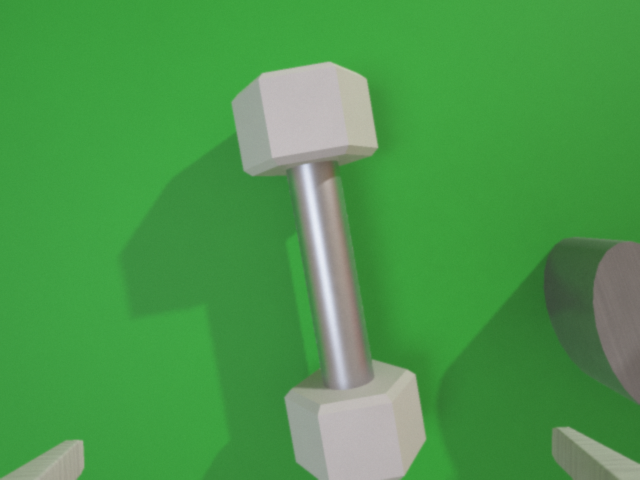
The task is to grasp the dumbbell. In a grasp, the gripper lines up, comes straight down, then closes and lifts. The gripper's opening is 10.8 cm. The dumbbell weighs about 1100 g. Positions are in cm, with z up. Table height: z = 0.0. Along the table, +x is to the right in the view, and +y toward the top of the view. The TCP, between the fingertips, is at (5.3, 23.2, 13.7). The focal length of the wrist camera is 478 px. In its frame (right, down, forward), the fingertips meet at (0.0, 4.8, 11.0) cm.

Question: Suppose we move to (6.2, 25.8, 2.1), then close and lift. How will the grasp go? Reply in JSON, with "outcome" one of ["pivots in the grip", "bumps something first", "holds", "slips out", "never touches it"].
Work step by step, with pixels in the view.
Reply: Open fingertips: (219, 275) and (448, 270)
Their height above the table: 2.1 cm
Way in: clear.
The fingers overlap it by 1.8 cm from their tips.
Width at the pads: 2.5 cm
Once gripped, the pads press on it about 10° from head-on.
Weight: about 1100 g
Center of mass: (330, 274), 0.1 cm horizontally from the middle of where it's gripped
The pads can hold that.
Answer: {"outcome": "holds"}

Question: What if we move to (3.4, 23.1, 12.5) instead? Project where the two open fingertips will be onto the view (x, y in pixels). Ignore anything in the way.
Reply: (29, 435) and (453, 424)

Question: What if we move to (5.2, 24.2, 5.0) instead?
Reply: (182, 324) and (444, 318)

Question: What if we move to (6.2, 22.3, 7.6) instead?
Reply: (191, 393) and (490, 386)

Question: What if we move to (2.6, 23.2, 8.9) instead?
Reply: (72, 381) and (399, 373)
